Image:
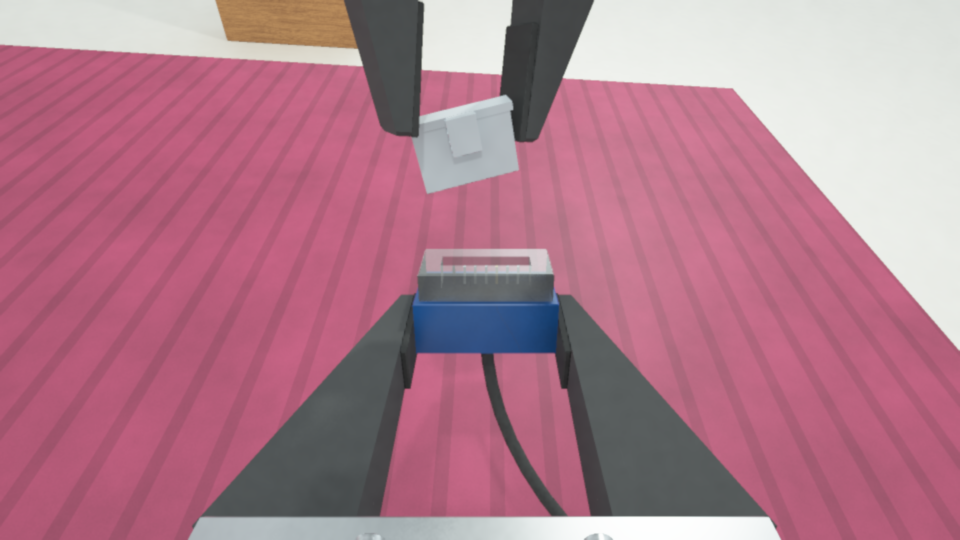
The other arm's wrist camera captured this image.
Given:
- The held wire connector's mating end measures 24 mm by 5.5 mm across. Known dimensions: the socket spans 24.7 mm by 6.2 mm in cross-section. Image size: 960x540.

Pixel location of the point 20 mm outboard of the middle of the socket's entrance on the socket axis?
(485, 191)
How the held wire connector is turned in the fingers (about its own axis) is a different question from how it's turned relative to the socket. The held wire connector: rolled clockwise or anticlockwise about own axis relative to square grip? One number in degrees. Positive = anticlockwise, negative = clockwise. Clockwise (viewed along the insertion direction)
-14
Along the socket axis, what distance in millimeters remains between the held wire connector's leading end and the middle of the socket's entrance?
23.5 mm
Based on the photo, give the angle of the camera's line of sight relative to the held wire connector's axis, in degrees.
66°
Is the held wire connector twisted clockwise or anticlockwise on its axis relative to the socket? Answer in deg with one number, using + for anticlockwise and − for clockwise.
+12
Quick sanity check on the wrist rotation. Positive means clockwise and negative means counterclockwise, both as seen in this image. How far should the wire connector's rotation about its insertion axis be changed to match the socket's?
12°
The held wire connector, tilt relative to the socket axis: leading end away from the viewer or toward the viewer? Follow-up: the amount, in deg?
Away, 10°
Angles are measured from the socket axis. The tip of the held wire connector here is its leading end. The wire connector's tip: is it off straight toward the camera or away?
Away, by 10°.
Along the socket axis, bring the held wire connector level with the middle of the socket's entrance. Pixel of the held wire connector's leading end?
(472, 261)
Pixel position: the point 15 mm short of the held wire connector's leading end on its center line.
(459, 121)
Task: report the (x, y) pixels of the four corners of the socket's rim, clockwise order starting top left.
(442, 256), (529, 256), (531, 265), (440, 265)
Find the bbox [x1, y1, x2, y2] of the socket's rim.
[440, 256, 531, 265]
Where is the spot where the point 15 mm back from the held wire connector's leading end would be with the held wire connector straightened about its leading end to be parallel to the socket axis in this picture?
(470, 118)
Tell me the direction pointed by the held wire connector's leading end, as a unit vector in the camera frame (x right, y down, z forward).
[0.17, 0.81, 0.56]
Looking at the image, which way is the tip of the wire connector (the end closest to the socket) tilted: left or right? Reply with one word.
right
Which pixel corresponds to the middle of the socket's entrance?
(486, 260)
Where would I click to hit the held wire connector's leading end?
(471, 178)
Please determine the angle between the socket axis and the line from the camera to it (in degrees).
66°
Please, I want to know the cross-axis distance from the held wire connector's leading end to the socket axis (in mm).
3.7 mm
